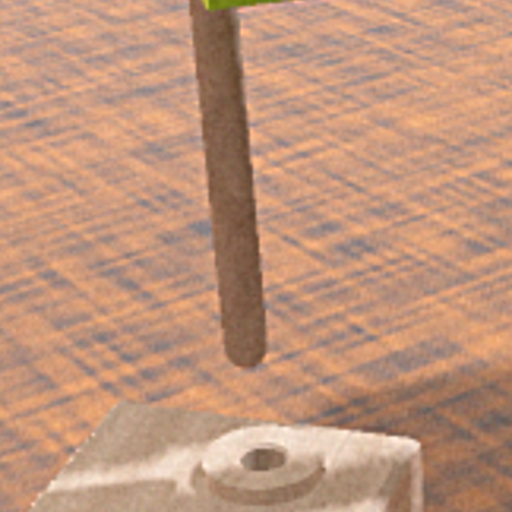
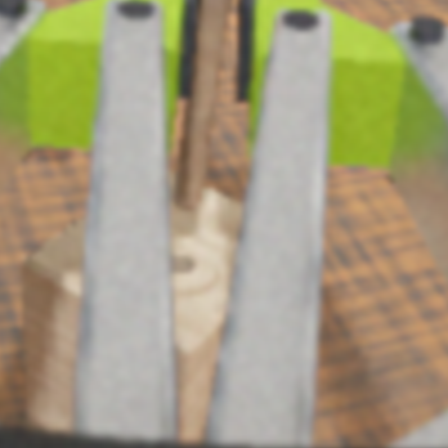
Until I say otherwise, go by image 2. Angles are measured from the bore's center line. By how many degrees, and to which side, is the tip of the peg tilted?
4° to the left
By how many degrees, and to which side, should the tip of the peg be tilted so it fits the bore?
4° to the right
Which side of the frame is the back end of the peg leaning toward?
Right
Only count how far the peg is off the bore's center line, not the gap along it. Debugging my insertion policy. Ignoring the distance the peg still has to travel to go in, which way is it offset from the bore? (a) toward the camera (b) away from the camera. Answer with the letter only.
b
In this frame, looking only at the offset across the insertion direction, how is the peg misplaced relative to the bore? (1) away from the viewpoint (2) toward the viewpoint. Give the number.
1
